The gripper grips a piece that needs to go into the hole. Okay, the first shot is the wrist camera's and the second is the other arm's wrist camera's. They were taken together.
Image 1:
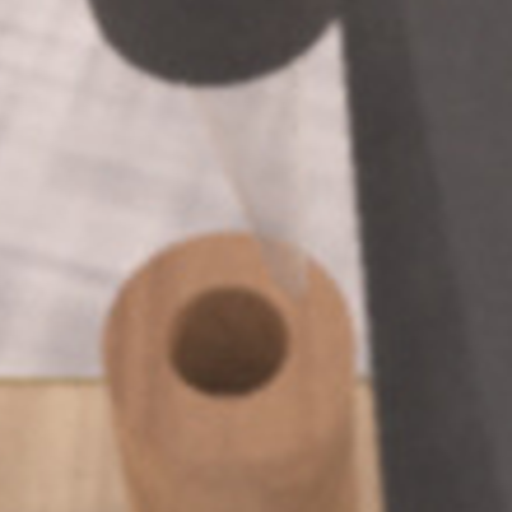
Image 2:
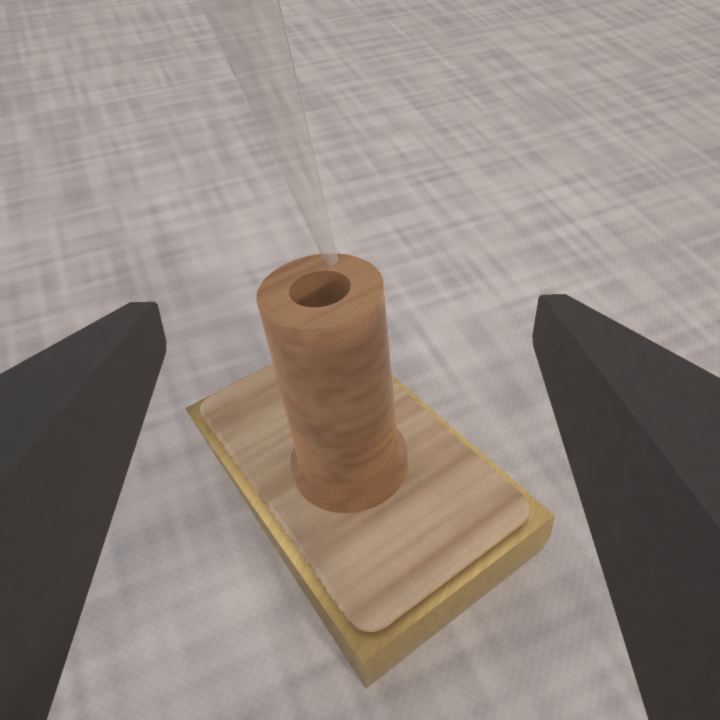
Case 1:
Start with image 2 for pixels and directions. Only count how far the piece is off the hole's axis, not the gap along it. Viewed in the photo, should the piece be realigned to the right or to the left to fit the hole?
Left
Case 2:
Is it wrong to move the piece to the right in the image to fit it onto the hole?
Yes
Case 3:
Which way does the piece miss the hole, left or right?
right
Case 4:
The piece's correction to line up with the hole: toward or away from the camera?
Away
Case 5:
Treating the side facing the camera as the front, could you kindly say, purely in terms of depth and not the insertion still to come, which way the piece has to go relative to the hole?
Toward the back
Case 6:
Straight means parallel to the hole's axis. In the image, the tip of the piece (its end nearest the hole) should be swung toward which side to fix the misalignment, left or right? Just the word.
left
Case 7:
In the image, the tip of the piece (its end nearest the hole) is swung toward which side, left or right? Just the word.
right
